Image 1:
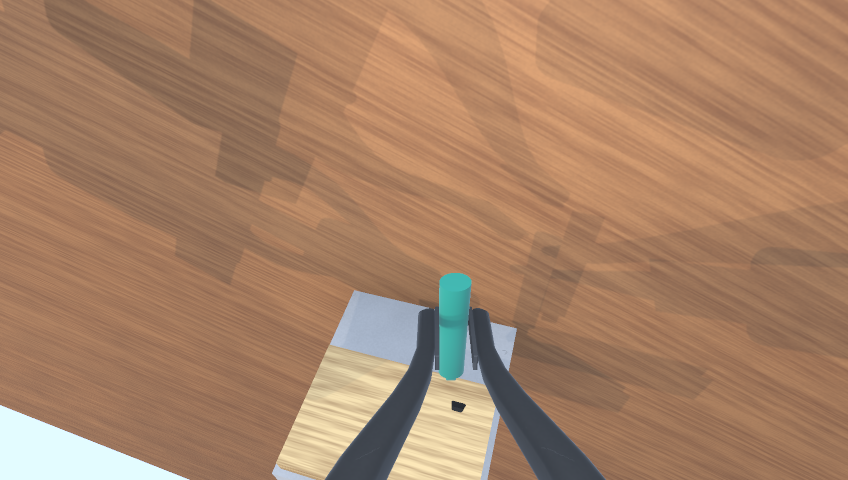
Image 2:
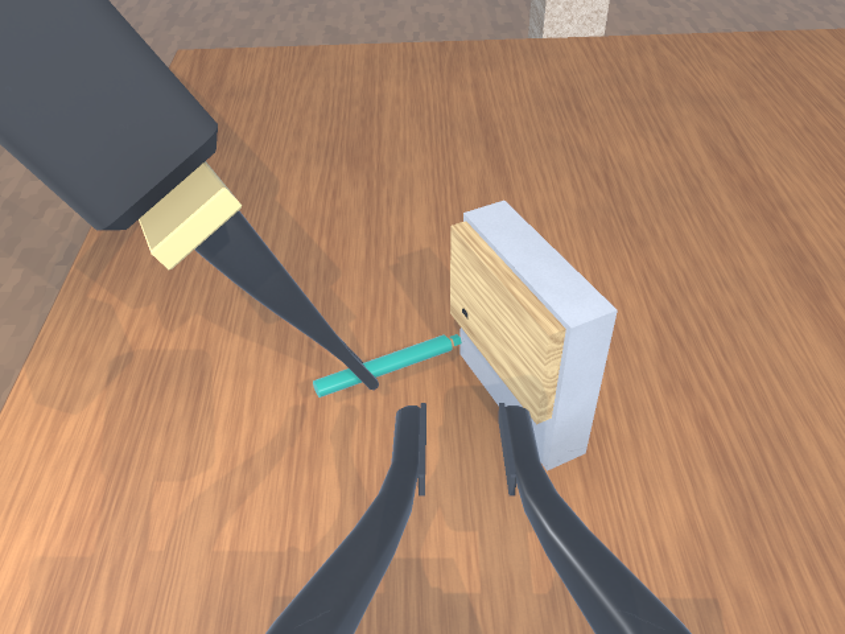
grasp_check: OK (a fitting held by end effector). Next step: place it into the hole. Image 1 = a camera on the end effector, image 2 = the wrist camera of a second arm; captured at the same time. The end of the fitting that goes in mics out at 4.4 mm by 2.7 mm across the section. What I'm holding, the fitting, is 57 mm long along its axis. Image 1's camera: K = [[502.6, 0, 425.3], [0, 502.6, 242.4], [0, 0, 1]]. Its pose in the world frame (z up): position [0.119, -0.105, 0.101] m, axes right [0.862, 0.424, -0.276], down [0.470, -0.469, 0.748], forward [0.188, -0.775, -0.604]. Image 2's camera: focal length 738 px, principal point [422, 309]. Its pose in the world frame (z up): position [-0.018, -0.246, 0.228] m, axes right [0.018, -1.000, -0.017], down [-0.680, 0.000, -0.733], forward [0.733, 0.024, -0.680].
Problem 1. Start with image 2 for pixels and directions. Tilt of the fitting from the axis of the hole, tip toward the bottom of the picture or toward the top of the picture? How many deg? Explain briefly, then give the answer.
Tip at [458, 338]
50 mm back along its center line: [334, 382]
If it were straight, that would be at [335, 384]
The difference has a component of 1.9 px toward the top of the picture
At about 2.82 px/mm, that's 1.9 / 2.82 = 0.7 mm
Its back end leans asin(0.7 / 50) = 1° that way, so its tip points toward the bottom of the picture
Answer: Down, 1 deg
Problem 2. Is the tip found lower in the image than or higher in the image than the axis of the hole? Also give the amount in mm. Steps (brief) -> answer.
Tip at [458, 338], hole at [465, 313]
Gap along the axis ≈ 4.9 mm
Pushed straight in, it lands at [470, 334]
Its miss has a component of 21.7 px toward the bottom of the picture
Scale that way ≈ 2.65 px/mm
Offset = 21.7 / 2.65 = 8.2 mm
Answer: Lower, 8.2 mm
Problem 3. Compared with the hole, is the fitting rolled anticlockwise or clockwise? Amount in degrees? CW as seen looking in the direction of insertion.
Anticlockwise, 17 deg
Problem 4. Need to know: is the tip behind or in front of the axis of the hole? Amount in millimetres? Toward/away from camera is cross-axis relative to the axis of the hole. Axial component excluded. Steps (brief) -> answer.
Image 2: tip at [458, 338], hole at [465, 313]
Image 1: tip at [450, 376], hole at [457, 406]
Let g be the gap along the axis, d the offset away from image 2's camera, and s the offset downward in image 2
s ≈ 8.2 mm
In image 2 it looks 5.5 mm out along the axis: 0.93 g + 0.37 d - 0.01 s = 5.5
In image 1 it looks -3.1 mm across the axis (right is positive): 0.78 d - 0.62 s = -3.1
Solving: g = 5.0 mm, d = 2.5 mm
Answer: Behind, 2.5 mm
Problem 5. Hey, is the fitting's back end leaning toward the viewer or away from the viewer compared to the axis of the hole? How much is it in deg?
0 deg
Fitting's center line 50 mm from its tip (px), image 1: [454, 297]
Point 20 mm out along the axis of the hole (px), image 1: [459, 381]
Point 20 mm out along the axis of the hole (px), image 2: [417, 330]
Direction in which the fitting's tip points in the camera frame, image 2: [0.90, -0.30, 0.32]
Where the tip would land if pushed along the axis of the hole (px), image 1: [450, 383]
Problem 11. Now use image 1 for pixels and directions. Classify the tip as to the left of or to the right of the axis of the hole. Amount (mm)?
Left, 2.9 mm
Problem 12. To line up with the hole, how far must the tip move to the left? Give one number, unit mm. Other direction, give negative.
-2.9
